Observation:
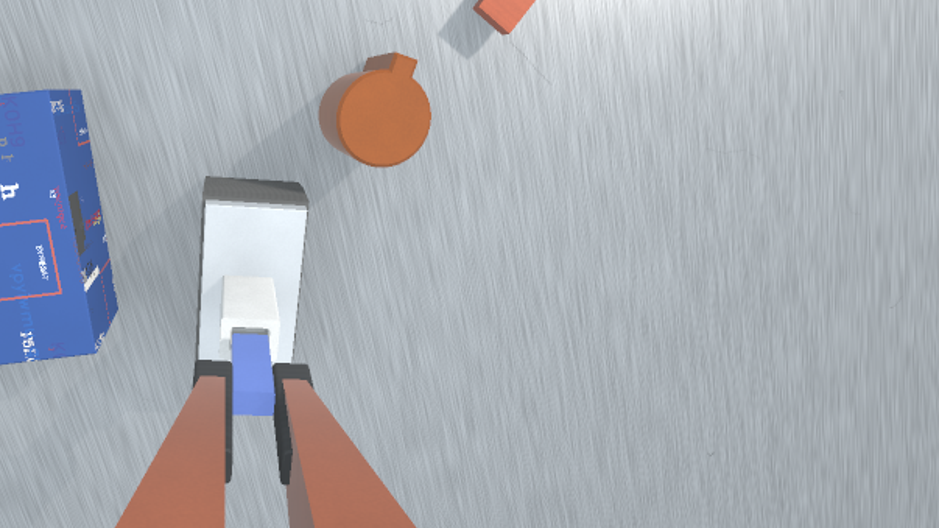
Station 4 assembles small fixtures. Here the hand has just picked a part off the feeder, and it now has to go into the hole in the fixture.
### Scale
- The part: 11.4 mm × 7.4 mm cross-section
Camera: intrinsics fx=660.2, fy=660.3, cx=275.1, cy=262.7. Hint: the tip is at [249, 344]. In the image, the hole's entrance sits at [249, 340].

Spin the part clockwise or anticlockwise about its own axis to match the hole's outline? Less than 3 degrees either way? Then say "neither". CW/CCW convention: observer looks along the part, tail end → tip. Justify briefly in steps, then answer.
Across its tip, its midline runs from [231, 343] to [267, 345]
Matched to the hole, that would run from [231, 343] to [267, 345]
So it's rolled about 0°
=> neither

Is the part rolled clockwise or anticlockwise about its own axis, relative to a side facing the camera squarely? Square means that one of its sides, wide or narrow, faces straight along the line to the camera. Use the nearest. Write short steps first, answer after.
Across its tip, its midline runs from [231, 343] to [267, 345]
Square to the camera, that would run from [231, 345] to [267, 343]
So it's rolled about 7° clockwise
=> clockwise

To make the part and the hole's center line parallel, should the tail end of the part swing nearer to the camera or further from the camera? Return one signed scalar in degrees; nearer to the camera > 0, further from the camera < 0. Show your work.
If it were straight, the part would be seen about 28° from end-on
It's seen about 28° from end-on
Its tail end leans 28 - 28 = 0°
=> 0
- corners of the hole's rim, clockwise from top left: [231, 328], [268, 330], [266, 351], [230, 349]
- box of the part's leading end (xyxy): [230, 333, 268, 355]
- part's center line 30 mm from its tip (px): [252, 395]
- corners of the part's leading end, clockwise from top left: [232, 333], [268, 334], [266, 355], [230, 354]
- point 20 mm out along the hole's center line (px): [251, 371]
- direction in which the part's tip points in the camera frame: [-0.07, -0.35, 0.93]
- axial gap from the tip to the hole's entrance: 3.2 mm
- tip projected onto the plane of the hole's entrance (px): [249, 339]
